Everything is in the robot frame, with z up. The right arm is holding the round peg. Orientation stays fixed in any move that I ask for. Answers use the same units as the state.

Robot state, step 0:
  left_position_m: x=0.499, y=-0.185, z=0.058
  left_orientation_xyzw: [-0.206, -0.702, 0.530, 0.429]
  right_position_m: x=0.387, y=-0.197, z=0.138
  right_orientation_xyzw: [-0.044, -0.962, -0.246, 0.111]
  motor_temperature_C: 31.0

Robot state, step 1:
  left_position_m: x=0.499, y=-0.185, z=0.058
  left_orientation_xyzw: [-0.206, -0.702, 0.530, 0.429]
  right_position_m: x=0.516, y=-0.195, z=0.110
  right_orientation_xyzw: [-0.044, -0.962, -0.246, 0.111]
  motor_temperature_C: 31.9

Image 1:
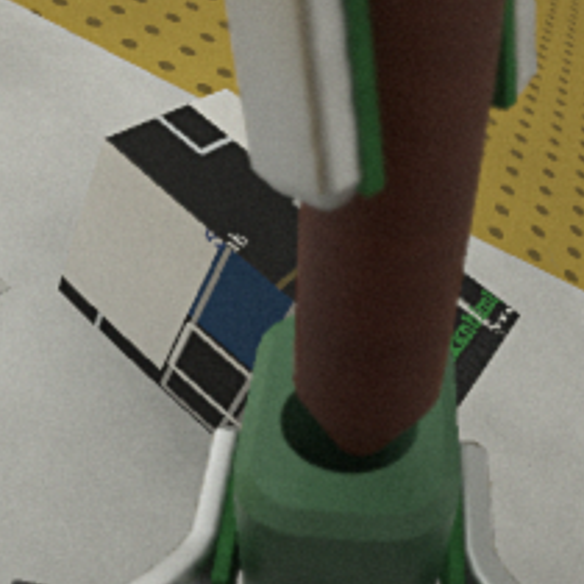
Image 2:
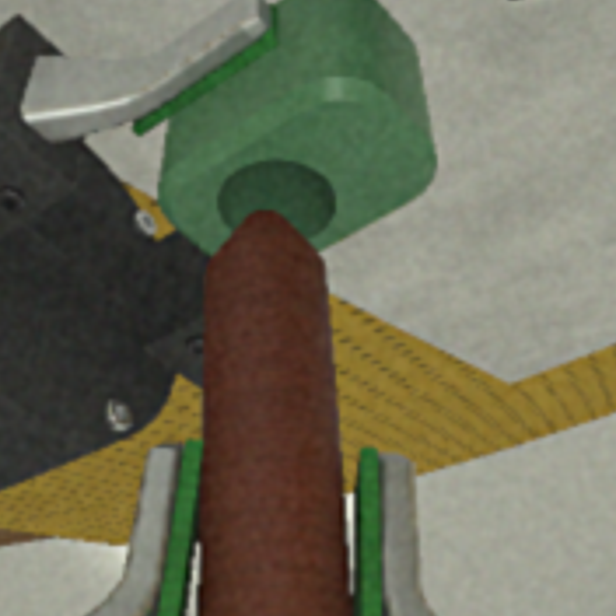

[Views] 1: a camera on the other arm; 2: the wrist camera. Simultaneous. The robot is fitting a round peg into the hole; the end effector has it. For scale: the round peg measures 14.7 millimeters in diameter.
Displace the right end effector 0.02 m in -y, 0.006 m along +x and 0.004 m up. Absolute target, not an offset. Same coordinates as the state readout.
x=0.522, y=-0.215, z=0.114
